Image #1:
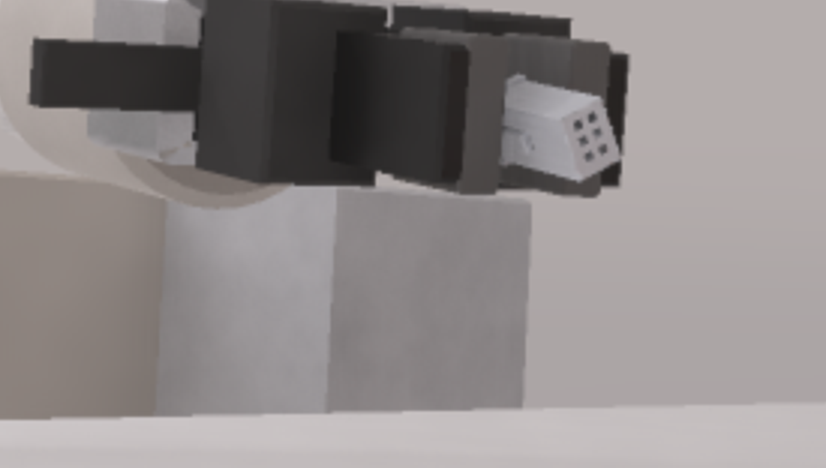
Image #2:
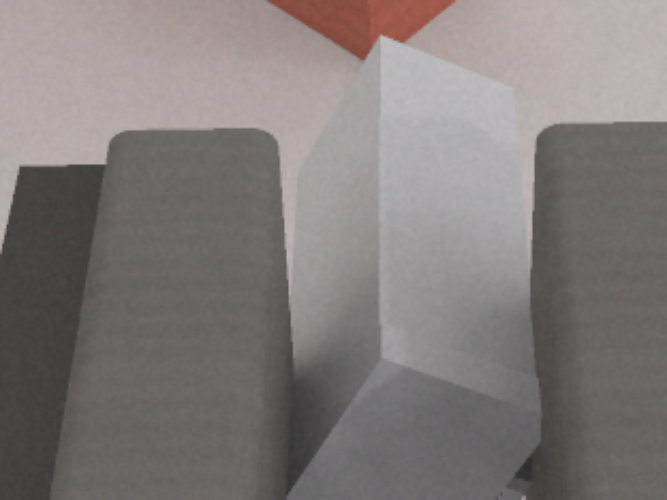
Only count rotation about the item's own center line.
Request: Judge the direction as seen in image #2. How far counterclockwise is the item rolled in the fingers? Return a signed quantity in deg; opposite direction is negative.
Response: -27
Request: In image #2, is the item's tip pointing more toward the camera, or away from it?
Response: away
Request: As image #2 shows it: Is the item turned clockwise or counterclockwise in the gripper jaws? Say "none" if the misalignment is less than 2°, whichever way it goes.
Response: clockwise
